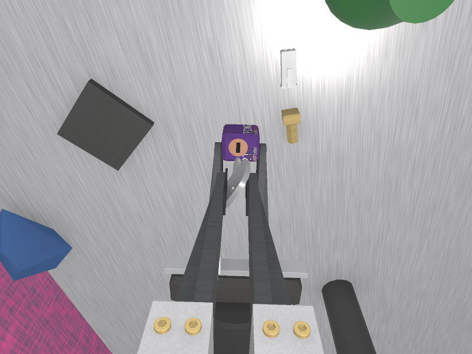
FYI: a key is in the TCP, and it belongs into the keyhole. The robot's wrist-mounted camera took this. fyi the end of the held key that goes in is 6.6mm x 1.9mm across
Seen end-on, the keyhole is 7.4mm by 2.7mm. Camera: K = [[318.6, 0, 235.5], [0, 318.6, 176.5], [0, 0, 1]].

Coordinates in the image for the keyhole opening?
(238, 147)
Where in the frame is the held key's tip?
(237, 158)
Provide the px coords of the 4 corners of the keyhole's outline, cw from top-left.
(236, 142), (240, 142), (240, 152), (236, 152)
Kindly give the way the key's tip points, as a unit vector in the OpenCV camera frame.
[0.04, -0.48, 0.87]
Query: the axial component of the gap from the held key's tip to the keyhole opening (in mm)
8.2
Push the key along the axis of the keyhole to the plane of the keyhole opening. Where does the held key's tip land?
(237, 153)
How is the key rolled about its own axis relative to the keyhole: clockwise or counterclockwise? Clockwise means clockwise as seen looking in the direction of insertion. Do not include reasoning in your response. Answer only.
clockwise
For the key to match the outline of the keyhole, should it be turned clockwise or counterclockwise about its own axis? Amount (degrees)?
30° counterclockwise
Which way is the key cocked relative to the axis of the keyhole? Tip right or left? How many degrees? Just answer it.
1° right
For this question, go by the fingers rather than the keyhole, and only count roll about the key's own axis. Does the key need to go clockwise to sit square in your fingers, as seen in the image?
No
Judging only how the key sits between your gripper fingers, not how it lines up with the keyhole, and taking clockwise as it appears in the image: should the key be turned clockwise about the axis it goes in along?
No
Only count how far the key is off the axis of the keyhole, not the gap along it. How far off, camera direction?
3.9 mm too far from the camera.
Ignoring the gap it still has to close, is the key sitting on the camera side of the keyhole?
No
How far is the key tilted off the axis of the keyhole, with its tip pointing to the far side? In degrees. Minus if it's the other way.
0
